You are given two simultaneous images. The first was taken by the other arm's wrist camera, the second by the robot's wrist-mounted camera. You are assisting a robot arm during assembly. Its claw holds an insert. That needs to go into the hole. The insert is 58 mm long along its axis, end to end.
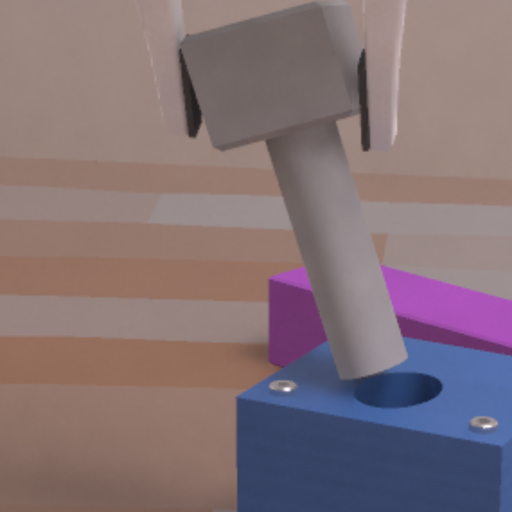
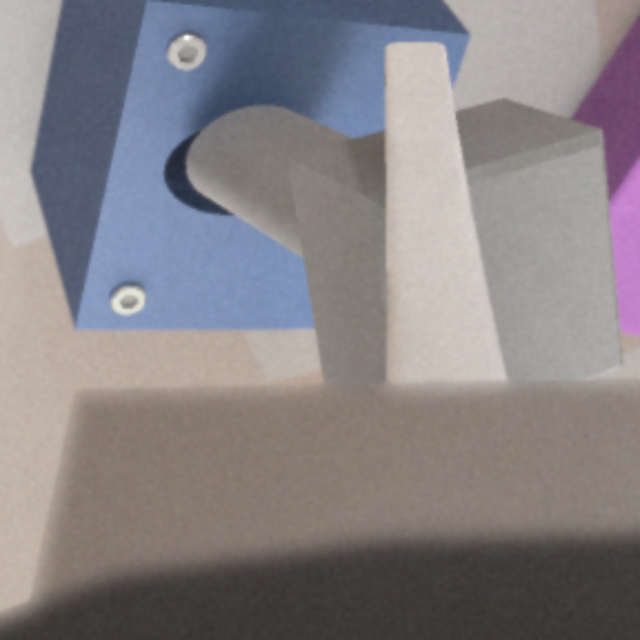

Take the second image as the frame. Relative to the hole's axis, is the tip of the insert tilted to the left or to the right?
Left
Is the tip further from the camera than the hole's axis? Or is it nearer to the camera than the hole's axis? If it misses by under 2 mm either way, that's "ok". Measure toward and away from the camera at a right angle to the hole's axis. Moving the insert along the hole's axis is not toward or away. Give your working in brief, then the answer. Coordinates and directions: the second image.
The second image: tip at (251, 154), hole at (238, 169)
The first image: tip at (374, 367), hole at (398, 389)
Let g be the gap along the axis, d the offset away from the second image's camera, and s the offset to the right in the second image
s ≈ 2.2 mm
In the second image it looks -1.0 mm out along the axis: 0.6 g + 0.8 d - 0.01 s = -1.0
In the first image it looks 3.6 mm out along the axis: 0.94 g + 0.06 d + 0.34 s = 3.6
Solving: g = 3.3 mm, d = -3.7 mm
Final answer: Nearer
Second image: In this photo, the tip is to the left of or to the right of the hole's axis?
Right
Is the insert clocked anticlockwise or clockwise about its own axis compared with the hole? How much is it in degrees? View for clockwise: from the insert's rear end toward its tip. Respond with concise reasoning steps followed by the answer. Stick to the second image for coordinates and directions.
Across its tip, its midline runs from (243, 108) to (258, 198)
Matched to the hole, that would run from (256, 107) to (246, 200)
So it's rolled about 17° anticlockwise
Final answer: 17° anticlockwise
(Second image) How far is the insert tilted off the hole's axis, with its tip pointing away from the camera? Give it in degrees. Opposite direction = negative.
16
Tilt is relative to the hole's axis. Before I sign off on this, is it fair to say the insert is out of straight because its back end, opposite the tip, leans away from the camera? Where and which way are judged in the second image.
No
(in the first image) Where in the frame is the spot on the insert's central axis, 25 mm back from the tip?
(328, 220)
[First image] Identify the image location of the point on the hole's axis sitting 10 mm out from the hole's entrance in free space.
(399, 332)
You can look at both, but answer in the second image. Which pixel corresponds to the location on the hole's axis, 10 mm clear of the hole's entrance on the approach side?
(260, 216)
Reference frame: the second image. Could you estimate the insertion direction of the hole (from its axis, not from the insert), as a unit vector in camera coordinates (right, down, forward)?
[-0.37, -0.56, 0.74]
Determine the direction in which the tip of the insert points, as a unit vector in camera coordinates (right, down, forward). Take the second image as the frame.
[-0.49, -0.22, 0.84]
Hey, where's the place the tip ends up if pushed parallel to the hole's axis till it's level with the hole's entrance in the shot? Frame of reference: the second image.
(243, 139)
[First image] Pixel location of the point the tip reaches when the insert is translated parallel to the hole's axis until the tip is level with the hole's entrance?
(373, 385)
